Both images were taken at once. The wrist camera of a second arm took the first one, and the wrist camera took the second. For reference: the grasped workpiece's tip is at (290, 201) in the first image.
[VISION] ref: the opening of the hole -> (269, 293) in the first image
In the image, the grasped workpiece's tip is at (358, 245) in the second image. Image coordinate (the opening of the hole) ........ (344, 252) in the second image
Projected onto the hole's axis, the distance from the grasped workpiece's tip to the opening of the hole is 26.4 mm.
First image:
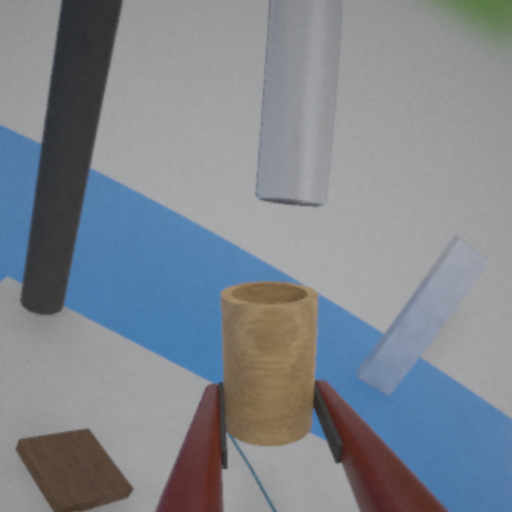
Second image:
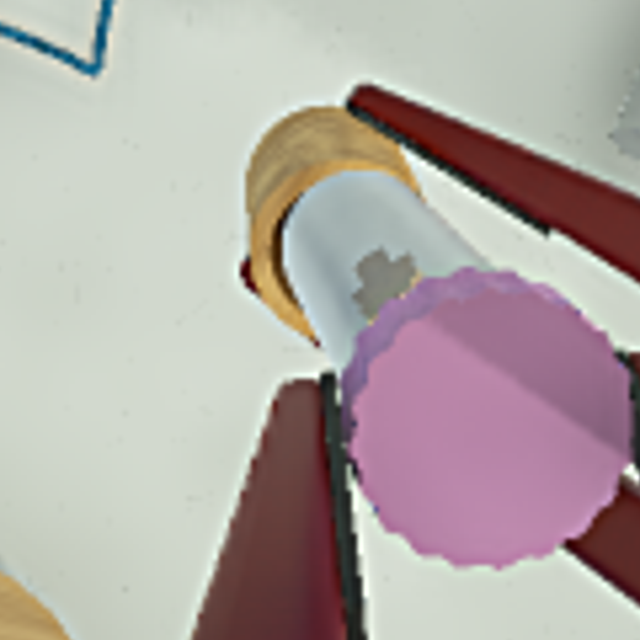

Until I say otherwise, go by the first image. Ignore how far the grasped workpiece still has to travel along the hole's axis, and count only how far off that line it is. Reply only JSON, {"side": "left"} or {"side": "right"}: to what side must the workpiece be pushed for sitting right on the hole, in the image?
{"side": "left"}
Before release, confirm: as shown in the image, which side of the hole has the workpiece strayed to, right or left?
Right
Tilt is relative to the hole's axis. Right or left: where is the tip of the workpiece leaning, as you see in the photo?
left
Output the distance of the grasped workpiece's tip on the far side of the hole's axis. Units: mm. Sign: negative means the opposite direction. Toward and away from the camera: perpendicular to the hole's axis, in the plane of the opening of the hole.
5
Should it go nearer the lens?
Yes
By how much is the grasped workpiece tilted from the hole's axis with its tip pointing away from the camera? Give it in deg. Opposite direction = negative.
1
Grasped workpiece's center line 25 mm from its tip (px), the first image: (298, 117)
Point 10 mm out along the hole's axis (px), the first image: (269, 259)
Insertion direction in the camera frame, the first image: [0.03, 0.92, 0.40]
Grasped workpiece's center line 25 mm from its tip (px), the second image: (388, 286)
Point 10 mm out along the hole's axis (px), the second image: (349, 270)
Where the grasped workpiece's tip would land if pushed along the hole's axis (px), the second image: (344, 199)
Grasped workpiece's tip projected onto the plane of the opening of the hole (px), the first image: (290, 288)
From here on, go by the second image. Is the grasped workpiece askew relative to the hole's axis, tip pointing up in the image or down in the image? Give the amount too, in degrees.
4 degrees down
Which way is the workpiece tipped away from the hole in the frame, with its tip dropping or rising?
dropping
